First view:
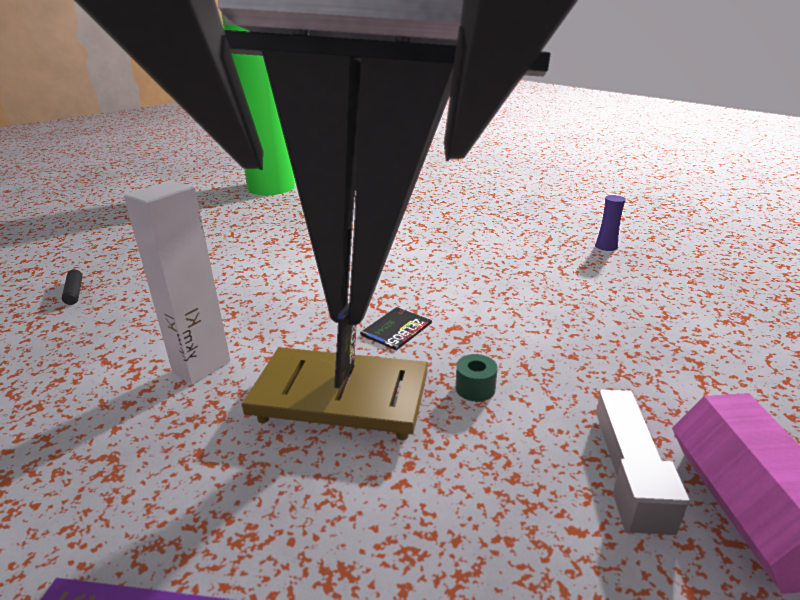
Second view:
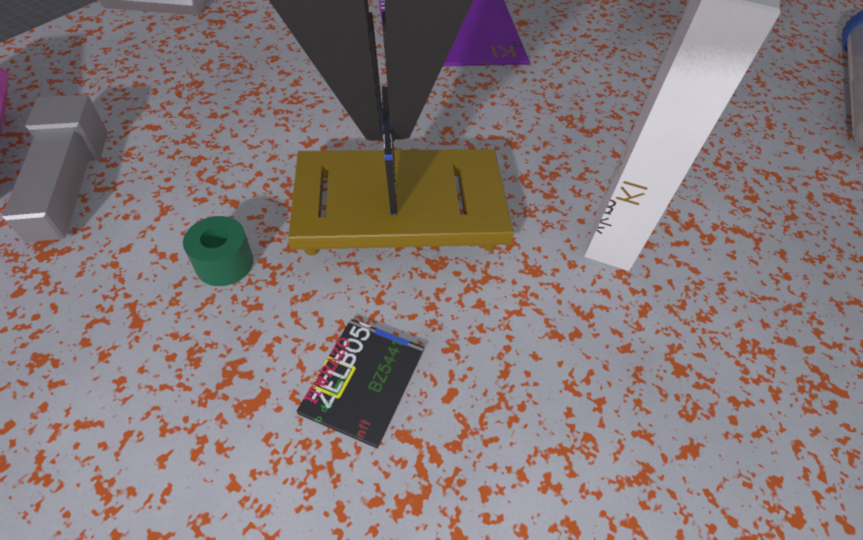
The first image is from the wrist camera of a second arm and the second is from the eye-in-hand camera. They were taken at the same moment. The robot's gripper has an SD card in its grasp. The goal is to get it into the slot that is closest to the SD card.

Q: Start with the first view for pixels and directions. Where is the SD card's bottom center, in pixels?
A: [344, 376]
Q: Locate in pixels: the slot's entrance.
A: [345, 382]
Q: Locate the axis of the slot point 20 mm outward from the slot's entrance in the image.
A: [341, 343]
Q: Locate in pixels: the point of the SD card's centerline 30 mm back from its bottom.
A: [348, 309]
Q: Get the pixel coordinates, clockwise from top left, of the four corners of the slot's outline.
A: [349, 364], [354, 365], [340, 400], [334, 400]
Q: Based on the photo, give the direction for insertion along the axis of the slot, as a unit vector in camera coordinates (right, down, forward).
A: [0.01, 0.86, 0.50]
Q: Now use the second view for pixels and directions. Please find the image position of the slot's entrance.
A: [392, 189]
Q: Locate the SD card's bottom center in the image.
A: [392, 182]
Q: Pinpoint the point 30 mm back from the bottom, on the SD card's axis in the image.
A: [387, 124]
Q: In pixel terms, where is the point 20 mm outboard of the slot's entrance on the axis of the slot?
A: [392, 141]
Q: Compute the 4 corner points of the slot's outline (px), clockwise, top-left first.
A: [387, 164], [394, 164], [397, 215], [389, 215]
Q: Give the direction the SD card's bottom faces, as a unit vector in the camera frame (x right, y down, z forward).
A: [-0.02, 0.39, 0.92]
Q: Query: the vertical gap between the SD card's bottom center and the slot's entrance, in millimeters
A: 3.0 mm
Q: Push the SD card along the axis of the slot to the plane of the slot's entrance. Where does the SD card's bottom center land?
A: [392, 189]
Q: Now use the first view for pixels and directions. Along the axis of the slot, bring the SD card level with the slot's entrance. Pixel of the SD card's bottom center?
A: [345, 381]
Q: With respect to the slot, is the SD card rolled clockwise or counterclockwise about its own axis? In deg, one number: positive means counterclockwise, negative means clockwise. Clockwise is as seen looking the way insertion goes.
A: 0.0
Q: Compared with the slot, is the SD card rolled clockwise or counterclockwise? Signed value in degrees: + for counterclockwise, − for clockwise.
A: 0.0
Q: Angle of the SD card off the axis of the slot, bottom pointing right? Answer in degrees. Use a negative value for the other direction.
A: -7.4
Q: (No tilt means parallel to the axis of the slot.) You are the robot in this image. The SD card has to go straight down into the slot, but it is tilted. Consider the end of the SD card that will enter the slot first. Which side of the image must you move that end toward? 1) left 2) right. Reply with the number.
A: 2
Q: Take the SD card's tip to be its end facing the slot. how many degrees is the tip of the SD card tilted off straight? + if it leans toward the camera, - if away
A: +12.1°
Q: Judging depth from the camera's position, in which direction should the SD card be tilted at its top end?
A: Toward the camera's position
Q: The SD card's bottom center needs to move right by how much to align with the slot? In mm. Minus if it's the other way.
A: 0.0
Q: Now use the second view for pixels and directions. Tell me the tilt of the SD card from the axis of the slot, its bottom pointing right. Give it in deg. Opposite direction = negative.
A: 2.9
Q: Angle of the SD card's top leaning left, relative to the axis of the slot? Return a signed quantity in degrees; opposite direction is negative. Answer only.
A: 2.9
